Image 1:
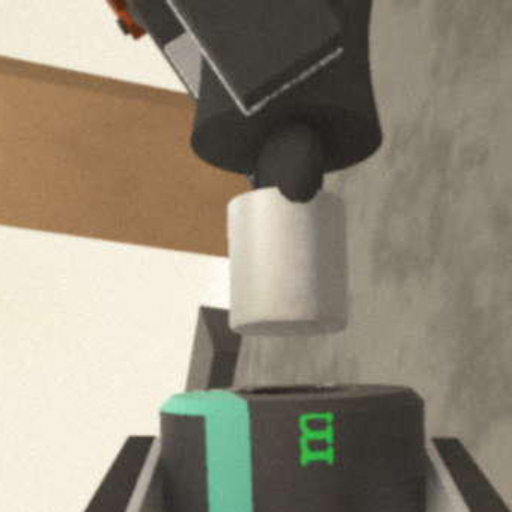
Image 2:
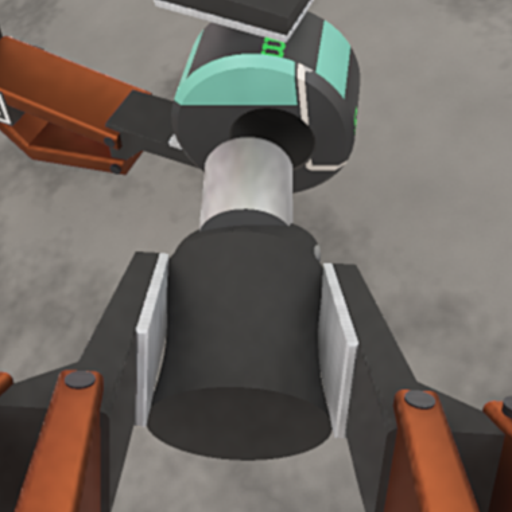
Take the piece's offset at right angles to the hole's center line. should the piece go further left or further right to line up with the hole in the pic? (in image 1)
further right
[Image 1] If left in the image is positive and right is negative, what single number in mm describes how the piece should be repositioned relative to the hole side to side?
-1 mm
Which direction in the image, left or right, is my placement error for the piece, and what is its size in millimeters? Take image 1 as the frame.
Left, 1 mm
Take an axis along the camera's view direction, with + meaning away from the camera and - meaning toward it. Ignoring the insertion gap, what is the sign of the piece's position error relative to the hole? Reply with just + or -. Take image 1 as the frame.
-
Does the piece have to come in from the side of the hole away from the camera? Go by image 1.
No
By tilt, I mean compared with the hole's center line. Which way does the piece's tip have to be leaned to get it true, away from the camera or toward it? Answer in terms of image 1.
Away
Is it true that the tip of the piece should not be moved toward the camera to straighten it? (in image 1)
Yes
